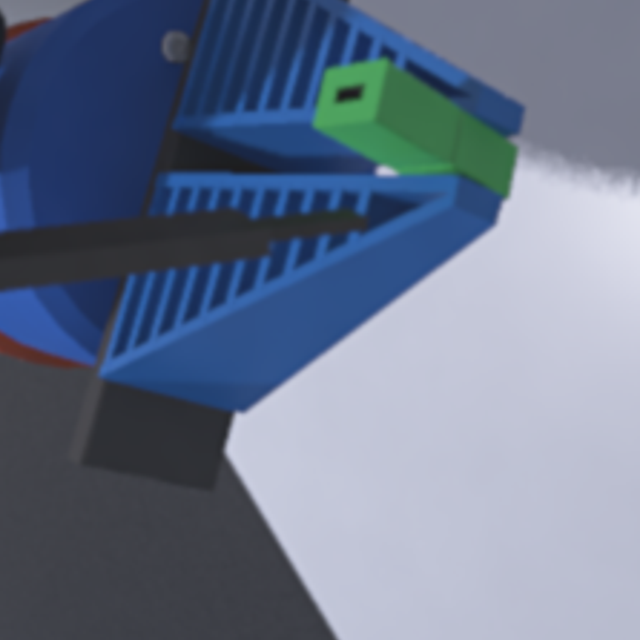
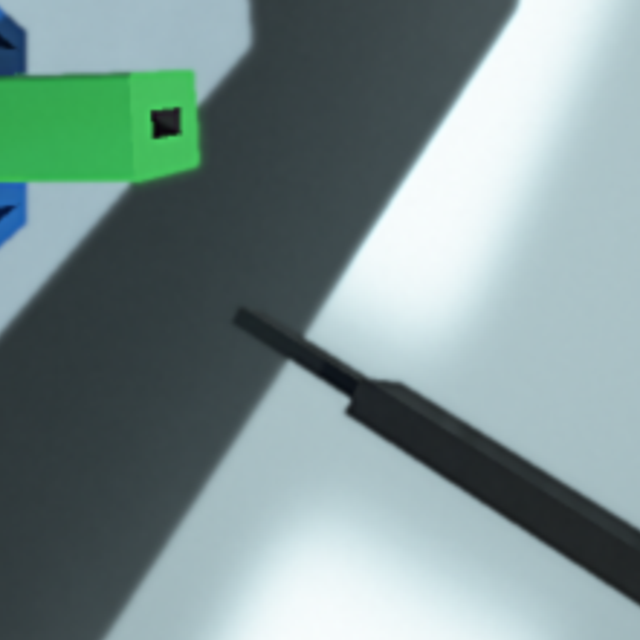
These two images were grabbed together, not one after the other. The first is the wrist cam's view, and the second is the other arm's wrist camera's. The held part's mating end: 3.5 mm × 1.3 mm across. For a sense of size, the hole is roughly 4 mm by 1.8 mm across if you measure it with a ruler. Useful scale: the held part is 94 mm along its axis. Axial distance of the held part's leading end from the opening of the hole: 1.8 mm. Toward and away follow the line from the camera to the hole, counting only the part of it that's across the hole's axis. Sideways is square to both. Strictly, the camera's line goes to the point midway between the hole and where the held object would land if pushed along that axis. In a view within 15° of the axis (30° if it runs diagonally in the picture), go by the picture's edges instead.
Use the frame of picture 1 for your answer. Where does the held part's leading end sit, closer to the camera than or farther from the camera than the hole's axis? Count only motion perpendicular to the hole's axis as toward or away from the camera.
Closer
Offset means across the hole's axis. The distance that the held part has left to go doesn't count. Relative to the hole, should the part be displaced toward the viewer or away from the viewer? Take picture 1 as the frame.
Away from the viewer
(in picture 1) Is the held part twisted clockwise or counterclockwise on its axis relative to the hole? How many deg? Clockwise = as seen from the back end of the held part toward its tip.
18° clockwise
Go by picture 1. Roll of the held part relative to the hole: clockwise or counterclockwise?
Clockwise
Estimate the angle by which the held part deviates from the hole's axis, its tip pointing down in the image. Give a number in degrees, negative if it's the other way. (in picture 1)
-27
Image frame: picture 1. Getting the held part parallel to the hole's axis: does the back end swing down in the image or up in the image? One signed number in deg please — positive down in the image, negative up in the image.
-27
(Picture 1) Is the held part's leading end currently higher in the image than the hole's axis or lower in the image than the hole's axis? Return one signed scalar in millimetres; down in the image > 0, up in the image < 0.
10.1
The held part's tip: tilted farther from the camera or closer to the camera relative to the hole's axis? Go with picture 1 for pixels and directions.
Closer
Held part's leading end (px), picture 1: (357, 218)
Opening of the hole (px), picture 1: (349, 93)
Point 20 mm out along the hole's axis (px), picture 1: (197, 1)
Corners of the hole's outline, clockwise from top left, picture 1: (337, 88), (365, 83), (361, 99), (333, 104)
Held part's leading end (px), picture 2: (246, 316)
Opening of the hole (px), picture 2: (166, 122)
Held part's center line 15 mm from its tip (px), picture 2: (422, 427)
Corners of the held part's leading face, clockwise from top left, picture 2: (239, 305), (262, 310), (253, 326), (230, 322)
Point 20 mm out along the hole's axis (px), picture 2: (478, 117)
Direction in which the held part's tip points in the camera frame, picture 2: [-0.82, -0.40, 0.41]
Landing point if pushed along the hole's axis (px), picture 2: (222, 315)
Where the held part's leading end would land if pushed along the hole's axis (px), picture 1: (370, 225)
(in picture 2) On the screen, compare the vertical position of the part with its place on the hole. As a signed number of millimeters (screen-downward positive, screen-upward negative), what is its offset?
+12.7 mm
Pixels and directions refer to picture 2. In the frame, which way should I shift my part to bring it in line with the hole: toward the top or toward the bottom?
top
